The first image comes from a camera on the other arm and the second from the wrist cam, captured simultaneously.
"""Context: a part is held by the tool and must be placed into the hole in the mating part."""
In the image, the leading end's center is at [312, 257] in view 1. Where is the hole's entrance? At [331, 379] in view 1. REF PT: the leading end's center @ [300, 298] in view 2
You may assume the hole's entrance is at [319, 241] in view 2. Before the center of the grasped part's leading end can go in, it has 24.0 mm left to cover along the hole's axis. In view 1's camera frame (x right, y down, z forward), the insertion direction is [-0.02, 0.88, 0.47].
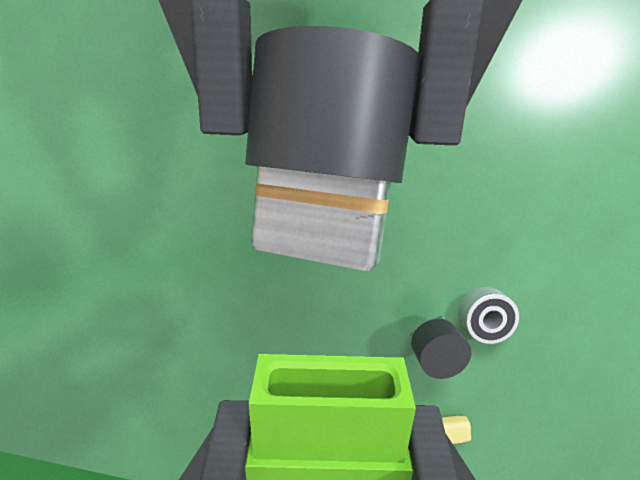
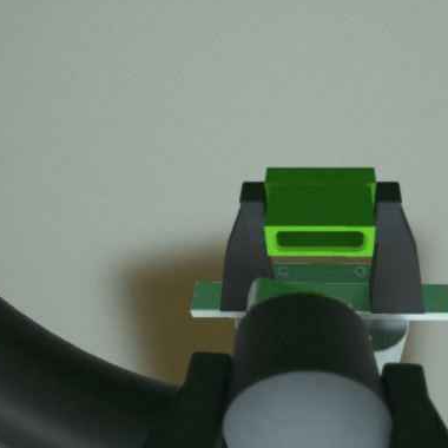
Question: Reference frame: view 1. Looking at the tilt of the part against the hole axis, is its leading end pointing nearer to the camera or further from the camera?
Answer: nearer
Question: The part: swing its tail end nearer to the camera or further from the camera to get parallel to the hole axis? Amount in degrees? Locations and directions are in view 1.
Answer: 19.3° nearer
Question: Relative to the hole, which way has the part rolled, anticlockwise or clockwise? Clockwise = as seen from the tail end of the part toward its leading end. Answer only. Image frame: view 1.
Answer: clockwise
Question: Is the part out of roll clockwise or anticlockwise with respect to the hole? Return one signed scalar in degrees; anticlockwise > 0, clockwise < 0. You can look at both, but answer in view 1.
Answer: -20.6
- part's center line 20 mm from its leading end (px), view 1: [325, 149]
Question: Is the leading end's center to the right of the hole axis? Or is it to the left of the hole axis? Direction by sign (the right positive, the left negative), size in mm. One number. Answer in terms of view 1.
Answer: -4.5
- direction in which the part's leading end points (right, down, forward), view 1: [-0.12, 0.98, 0.15]
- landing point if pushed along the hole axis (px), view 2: [303, 224]
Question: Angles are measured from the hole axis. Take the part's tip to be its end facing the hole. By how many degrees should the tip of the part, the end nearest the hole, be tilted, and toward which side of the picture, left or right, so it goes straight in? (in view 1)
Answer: 4.9° to the right
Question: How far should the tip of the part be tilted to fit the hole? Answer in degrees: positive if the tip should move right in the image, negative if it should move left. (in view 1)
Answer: +4.9°
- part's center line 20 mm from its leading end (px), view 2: [304, 360]
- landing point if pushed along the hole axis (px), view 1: [311, 352]
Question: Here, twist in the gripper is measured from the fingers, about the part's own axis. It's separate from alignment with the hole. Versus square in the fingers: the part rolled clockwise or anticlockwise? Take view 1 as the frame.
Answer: clockwise
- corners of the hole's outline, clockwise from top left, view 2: [275, 233], [364, 233], [363, 250], [276, 249]
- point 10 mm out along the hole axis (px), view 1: [333, 341]
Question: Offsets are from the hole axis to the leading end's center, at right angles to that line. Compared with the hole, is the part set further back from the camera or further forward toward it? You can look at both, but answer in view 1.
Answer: Further back
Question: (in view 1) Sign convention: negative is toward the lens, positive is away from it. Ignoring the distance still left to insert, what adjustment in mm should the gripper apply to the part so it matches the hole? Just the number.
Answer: -7.2
